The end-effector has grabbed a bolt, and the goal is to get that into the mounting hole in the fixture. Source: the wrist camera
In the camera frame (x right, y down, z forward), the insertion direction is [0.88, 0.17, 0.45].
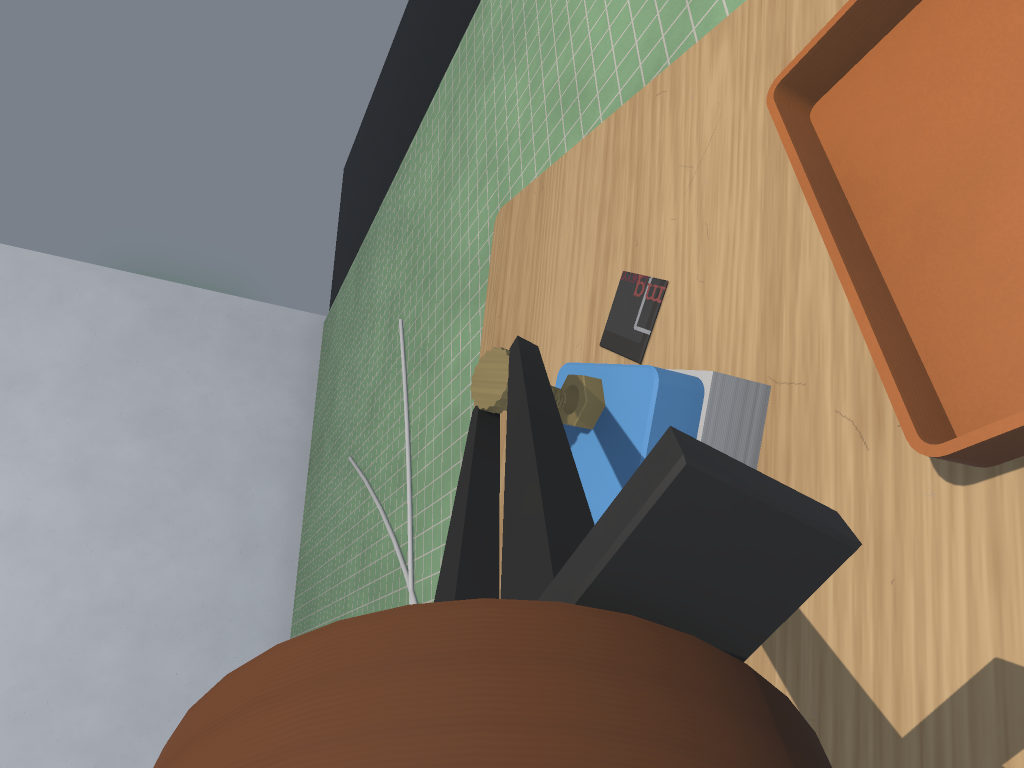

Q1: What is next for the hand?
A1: Tilt the bolt's rear end 6° down in the image and 10° away from the camera, pivoting on its tip. Shift the bolt 1.1 mm up in the image and 5.8 mm toward the camera. Then slide it straight in.
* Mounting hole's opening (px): [570, 399]
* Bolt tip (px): [558, 400]
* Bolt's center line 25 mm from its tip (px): [497, 380]
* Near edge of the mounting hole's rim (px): [578, 401]
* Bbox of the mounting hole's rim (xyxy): [562, 384, 579, 414]
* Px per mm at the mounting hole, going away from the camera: 1.7

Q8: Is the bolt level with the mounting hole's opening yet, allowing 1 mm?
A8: Yes
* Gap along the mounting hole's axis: 0.9 mm
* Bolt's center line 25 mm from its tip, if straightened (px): [487, 387]
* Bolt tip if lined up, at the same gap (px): [568, 399]
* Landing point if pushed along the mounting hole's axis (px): [560, 401]
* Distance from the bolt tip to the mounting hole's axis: 5.9 mm
